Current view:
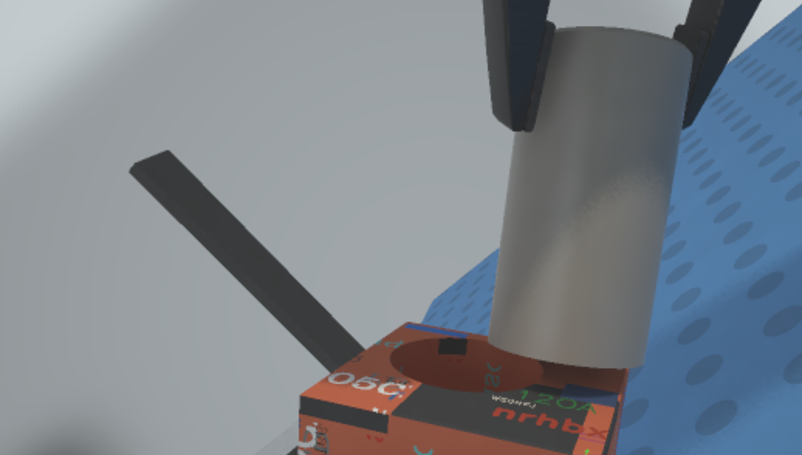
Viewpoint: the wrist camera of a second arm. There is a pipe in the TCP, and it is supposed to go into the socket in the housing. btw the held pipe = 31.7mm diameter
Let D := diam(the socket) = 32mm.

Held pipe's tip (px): (564, 350)
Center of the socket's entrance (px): (466, 362)
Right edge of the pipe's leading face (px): (643, 360)
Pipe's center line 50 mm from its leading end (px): (600, 99)
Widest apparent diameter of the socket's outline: 154 px
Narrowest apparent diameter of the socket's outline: 53 px
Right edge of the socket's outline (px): (543, 371)
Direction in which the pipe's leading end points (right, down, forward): [-0.12, 0.98, 0.13]
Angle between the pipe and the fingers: 24°
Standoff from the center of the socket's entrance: 0.005 m
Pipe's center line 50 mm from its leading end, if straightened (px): (598, 95)
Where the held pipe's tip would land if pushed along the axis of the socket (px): (561, 372)
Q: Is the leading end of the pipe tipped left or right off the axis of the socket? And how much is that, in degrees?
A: Left, 1°
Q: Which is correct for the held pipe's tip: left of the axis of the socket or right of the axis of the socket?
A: Right
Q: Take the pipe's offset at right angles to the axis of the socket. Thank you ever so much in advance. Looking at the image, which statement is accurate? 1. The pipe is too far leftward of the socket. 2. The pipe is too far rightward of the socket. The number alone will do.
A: 2
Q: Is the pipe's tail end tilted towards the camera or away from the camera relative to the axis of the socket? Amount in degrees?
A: Away, 9°
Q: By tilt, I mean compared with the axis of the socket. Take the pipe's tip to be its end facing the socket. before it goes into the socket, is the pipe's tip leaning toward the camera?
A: yes
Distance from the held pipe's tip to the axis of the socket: 0.020 m
